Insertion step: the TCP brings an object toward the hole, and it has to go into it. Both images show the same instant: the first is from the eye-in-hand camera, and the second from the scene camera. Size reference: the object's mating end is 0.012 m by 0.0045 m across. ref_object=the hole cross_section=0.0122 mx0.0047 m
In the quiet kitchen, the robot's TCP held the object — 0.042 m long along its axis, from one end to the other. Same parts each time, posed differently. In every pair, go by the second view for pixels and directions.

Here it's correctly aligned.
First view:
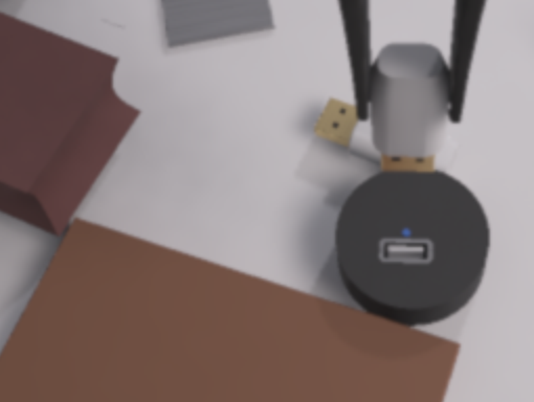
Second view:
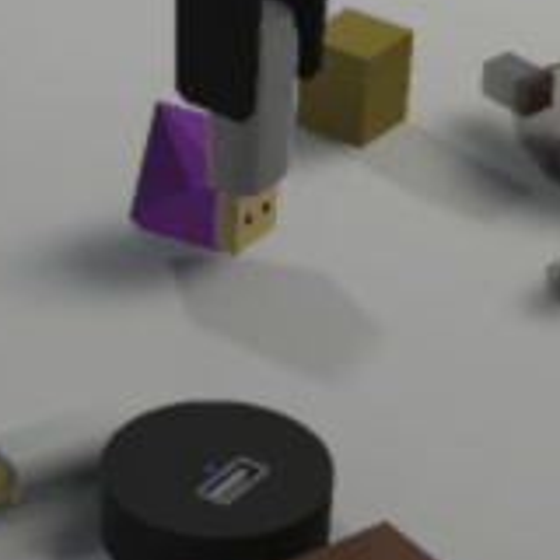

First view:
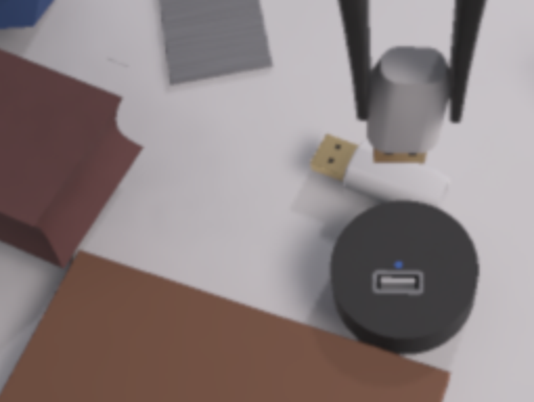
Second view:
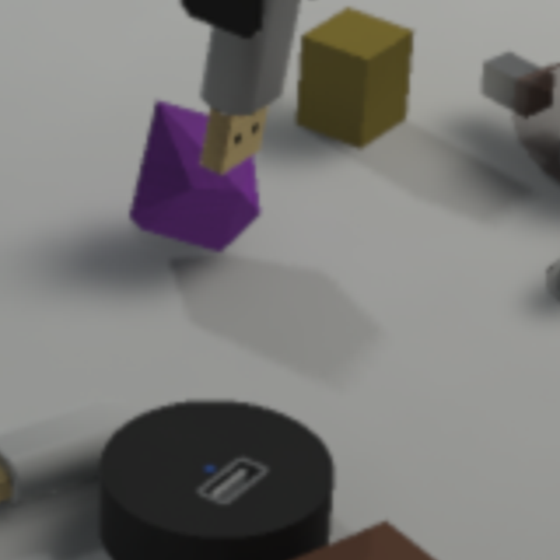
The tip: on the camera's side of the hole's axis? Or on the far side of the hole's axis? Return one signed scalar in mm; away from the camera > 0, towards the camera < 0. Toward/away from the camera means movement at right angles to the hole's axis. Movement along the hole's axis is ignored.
2.2
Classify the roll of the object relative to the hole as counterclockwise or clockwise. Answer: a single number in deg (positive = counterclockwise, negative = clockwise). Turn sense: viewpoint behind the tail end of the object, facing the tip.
2.1
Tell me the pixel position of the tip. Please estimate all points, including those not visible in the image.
[229, 158]
